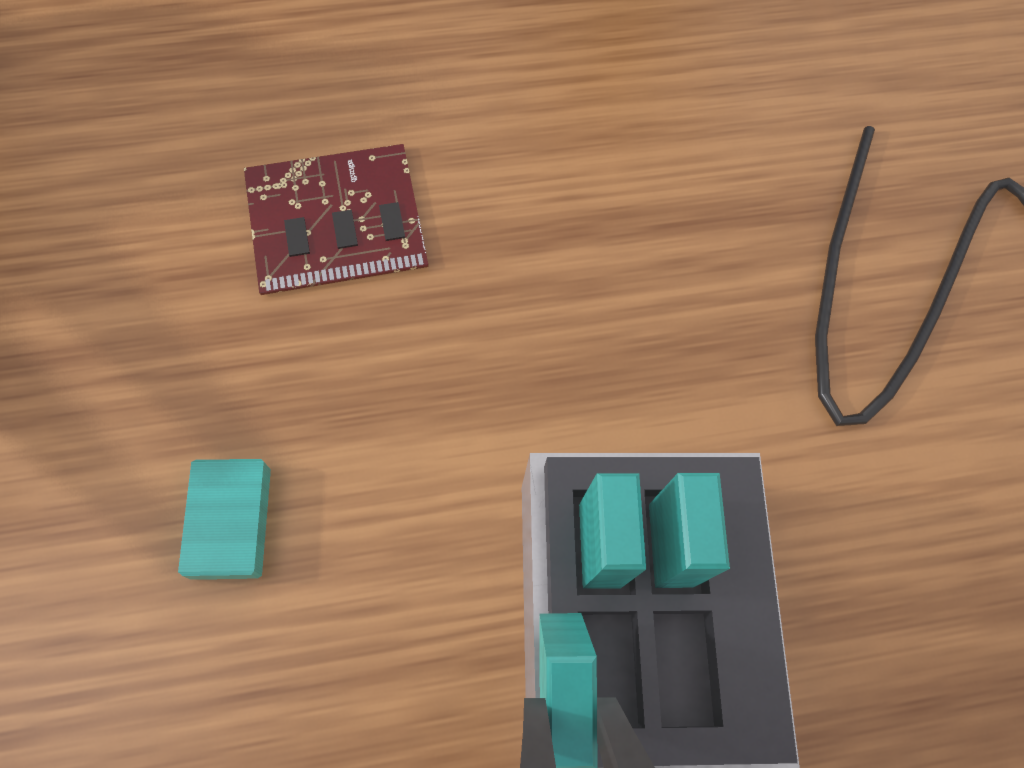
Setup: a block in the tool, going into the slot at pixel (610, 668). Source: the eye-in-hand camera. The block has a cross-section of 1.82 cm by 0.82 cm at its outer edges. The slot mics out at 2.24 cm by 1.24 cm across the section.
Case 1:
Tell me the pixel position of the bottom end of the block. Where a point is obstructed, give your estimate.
(560, 658)
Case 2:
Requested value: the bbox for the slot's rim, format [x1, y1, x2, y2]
[577, 611, 645, 729]
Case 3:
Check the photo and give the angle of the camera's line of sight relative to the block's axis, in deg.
17
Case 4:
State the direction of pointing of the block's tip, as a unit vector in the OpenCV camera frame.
[-0.01, 0.03, 1.00]
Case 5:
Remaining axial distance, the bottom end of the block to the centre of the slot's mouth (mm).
Unclear from nearly end-on: about 0 to 11 mm. A side view would help.
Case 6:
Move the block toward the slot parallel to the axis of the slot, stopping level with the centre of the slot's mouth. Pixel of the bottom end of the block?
(558, 659)
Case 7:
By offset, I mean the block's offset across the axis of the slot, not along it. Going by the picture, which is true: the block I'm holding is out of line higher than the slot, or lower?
higher
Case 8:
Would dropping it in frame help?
Yes
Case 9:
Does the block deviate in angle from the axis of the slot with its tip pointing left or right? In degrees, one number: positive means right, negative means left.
2
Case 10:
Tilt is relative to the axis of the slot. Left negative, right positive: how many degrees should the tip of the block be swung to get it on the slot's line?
-2°
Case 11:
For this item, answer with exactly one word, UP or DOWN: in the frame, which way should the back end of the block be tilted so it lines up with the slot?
UP
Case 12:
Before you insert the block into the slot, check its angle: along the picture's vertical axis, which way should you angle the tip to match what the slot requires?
Down
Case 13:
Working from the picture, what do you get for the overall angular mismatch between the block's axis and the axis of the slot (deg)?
20
